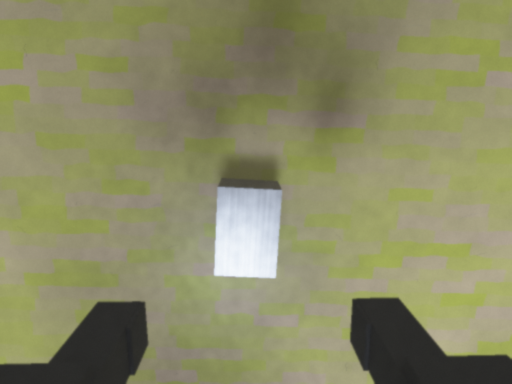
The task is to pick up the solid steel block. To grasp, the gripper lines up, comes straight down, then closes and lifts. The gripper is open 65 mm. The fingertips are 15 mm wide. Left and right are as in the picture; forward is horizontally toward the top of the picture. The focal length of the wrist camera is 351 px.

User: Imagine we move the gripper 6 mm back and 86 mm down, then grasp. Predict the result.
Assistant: It's held firmly, and lifts cleanly.

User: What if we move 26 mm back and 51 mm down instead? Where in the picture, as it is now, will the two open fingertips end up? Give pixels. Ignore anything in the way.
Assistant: (180, 310) and (317, 308)

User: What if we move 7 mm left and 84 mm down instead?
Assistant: (176, 235) and (294, 234)

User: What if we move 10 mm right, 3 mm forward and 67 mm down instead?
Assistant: (205, 241) and (333, 239)

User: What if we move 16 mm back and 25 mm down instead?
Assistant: (167, 322) and (330, 319)

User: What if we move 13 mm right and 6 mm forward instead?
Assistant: (188, 305) and (393, 302)

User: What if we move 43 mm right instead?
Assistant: (281, 321) and (482, 317)

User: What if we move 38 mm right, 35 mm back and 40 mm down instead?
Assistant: (261, 340) and (403, 338)

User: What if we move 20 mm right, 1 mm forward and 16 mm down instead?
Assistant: (214, 293) and (392, 291)
